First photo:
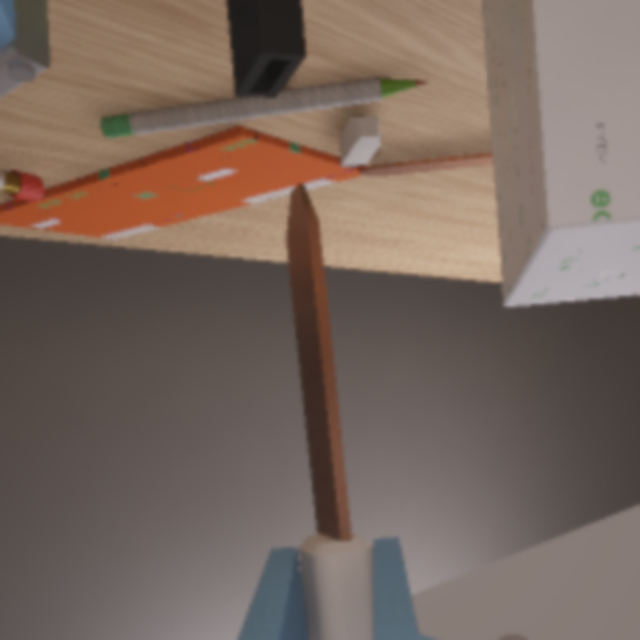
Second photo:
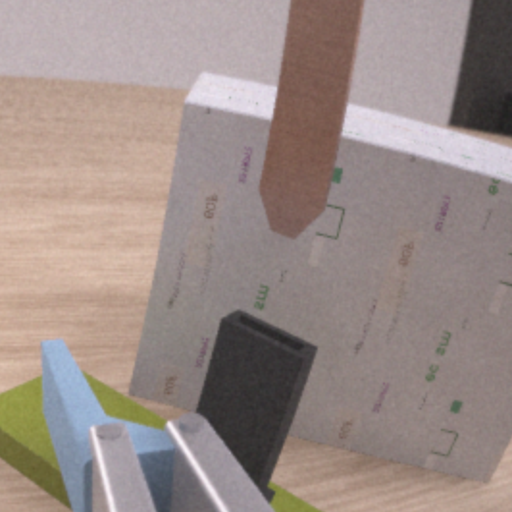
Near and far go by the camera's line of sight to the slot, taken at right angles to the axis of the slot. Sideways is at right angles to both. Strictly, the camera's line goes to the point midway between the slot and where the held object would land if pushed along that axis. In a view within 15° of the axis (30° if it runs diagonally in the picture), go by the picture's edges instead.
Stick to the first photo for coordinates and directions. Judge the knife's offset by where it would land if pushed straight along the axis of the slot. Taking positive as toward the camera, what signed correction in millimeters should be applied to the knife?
-2.9 mm
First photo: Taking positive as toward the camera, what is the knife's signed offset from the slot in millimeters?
+2.9 mm
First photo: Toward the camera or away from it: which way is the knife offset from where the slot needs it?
Toward
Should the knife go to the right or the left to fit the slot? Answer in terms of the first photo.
It should go to the left.
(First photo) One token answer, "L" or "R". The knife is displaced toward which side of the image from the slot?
R
